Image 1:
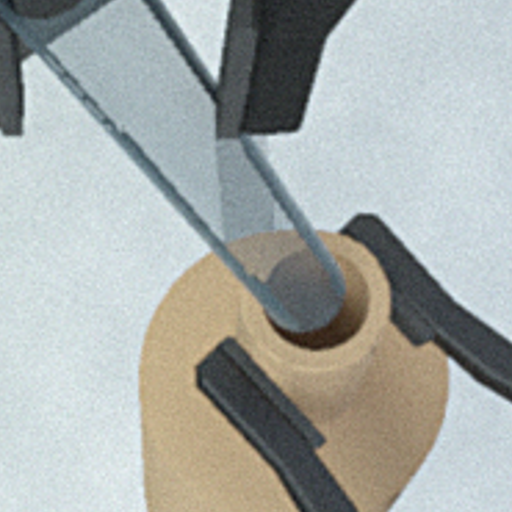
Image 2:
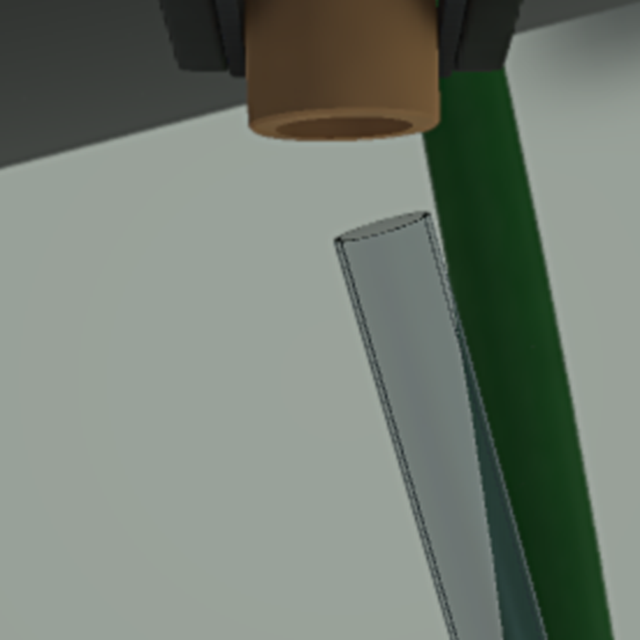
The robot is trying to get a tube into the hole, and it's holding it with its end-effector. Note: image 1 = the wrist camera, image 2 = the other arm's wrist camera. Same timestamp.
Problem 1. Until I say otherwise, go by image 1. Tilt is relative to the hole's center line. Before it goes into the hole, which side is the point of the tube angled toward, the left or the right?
It's angled toward the right.

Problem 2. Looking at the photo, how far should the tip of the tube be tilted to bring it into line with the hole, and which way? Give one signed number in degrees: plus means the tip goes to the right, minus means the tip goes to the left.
-17°

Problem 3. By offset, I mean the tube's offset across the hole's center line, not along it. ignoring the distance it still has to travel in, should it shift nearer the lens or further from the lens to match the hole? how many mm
further from the lens, 3.1 mm

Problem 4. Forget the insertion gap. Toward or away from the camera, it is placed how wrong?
Too much toward the camera

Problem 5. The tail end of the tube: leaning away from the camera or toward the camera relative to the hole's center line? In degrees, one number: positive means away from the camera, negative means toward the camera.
-7

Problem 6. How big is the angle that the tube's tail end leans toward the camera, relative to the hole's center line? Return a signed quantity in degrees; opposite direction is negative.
7

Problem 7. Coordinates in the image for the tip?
[304, 290]

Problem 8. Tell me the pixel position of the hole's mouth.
[316, 299]

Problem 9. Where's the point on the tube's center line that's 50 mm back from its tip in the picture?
[184, 135]

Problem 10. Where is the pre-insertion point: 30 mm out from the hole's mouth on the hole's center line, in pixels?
[343, 207]

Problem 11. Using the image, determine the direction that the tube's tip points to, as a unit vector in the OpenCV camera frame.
[0.34, 0.13, 0.93]

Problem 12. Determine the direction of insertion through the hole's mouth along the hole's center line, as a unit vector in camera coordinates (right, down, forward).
[0.03, 0.18, 0.98]

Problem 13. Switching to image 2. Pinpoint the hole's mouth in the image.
[343, 128]

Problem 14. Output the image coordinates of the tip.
[381, 226]

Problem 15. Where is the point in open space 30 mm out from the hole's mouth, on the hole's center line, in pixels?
[353, 421]

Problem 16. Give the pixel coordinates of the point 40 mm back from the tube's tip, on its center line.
[481, 577]

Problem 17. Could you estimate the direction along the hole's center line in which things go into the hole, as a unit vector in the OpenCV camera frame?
[-0.03, -1.00, -0.04]

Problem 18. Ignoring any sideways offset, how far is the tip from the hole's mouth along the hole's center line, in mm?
10.1 mm

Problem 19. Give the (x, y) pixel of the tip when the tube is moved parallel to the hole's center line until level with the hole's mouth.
[378, 127]

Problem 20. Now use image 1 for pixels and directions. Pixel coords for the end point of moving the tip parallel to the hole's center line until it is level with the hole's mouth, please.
[297, 317]
